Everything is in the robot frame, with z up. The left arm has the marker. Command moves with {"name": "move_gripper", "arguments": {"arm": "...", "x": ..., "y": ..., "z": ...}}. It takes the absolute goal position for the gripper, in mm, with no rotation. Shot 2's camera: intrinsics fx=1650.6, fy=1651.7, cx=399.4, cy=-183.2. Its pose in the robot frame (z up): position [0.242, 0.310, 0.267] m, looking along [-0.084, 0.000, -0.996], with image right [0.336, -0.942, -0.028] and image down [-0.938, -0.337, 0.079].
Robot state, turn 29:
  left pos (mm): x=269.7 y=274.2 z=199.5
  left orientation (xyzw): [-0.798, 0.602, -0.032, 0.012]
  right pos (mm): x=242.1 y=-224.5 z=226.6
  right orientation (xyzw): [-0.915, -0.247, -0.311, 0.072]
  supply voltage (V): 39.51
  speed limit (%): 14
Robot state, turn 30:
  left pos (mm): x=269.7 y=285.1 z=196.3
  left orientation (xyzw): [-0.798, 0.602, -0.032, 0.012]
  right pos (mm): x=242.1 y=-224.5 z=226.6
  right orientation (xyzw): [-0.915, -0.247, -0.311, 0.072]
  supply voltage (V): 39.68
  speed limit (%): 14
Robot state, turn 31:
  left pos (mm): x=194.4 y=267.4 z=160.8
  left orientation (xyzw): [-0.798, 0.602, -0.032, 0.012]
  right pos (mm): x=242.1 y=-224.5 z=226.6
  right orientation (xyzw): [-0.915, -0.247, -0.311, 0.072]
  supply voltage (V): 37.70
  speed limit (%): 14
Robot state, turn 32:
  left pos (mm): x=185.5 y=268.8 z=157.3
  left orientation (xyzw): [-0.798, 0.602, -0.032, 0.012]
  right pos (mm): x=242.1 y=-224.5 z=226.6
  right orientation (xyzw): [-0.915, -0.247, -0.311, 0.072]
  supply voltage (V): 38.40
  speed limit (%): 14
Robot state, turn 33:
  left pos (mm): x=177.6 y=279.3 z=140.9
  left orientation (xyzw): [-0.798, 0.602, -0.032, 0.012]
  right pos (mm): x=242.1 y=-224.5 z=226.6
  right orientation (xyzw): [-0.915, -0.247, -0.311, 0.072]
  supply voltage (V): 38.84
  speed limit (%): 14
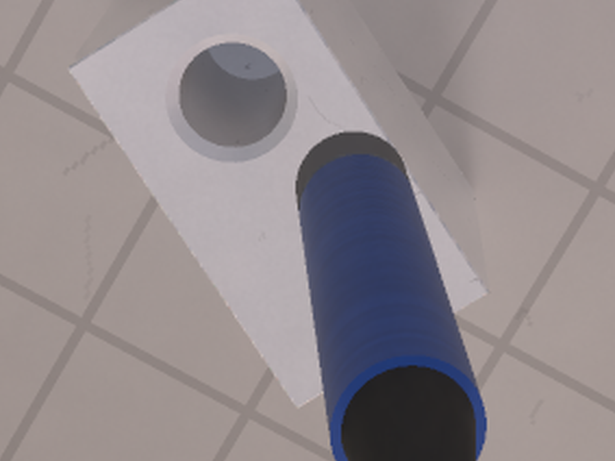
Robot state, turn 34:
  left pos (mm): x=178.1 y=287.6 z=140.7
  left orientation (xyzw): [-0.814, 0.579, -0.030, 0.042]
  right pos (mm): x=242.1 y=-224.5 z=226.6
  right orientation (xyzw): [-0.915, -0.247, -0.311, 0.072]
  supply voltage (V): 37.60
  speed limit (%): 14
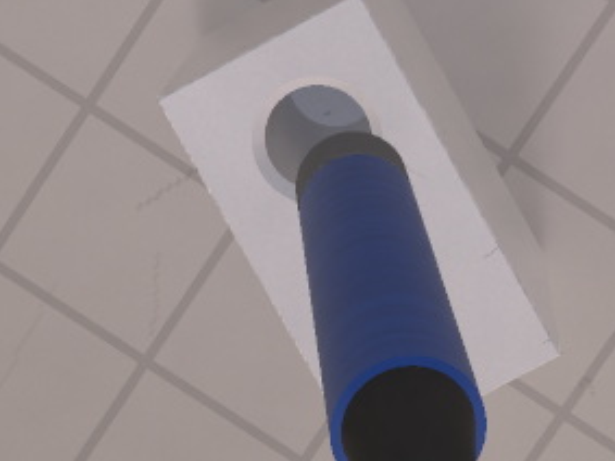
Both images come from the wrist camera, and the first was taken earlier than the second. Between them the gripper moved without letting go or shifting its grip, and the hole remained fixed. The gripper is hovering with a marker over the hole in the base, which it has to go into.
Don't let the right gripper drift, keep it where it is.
{"name": "move_gripper", "arguments": {"arm": "right", "x": 242.1, "y": -224.5, "z": 226.6}}
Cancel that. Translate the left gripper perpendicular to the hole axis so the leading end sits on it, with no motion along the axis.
{"name": "move_gripper", "arguments": {"arm": "left", "x": 176.0, "y": 293.1, "z": 140.7}}
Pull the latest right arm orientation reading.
[-0.915, -0.247, -0.311, 0.072]
